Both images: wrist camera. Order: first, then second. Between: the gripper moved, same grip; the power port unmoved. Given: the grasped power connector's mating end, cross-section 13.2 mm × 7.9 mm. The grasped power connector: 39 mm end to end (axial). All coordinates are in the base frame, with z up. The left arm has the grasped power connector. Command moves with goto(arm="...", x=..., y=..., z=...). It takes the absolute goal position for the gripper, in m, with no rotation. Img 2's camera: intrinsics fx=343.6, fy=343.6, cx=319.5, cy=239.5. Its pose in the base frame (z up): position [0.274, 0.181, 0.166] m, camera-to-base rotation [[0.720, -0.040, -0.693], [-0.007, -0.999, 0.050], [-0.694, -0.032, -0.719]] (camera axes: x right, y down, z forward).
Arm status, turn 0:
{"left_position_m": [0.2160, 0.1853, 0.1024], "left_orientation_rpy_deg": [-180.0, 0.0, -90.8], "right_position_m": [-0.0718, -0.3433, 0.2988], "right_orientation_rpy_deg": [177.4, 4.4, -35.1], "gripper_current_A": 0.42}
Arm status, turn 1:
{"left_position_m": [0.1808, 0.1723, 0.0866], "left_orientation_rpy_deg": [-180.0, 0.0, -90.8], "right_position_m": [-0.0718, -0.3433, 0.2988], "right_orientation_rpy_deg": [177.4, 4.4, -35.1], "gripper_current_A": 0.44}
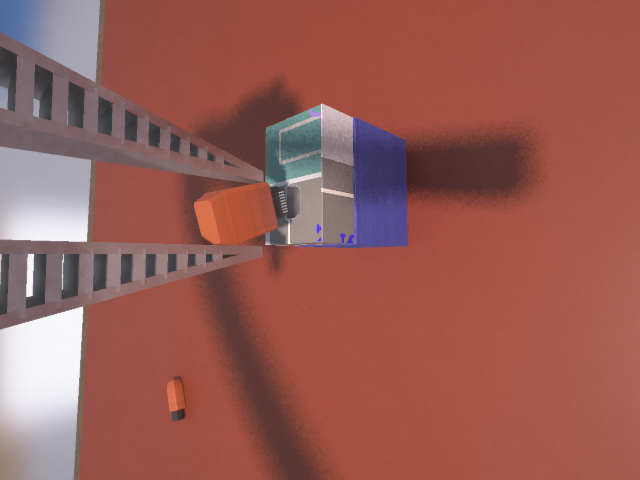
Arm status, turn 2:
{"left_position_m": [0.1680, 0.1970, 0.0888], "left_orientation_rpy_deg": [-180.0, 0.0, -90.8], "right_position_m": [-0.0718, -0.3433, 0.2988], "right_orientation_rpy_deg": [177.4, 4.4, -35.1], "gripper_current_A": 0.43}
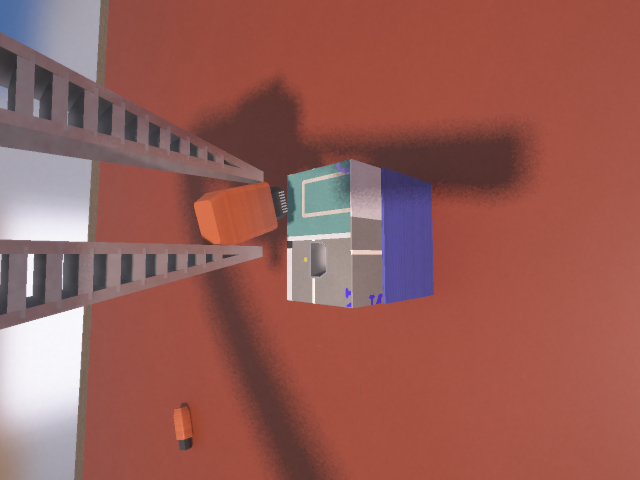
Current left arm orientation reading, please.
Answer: [-180.0, 0.0, -90.8]
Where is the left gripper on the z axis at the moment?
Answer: 0.0888 m
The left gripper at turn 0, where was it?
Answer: [0.2160, 0.1853, 0.1024]
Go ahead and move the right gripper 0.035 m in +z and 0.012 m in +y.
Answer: goto(arm="right", x=-0.0718, y=-0.3313, z=0.3338)
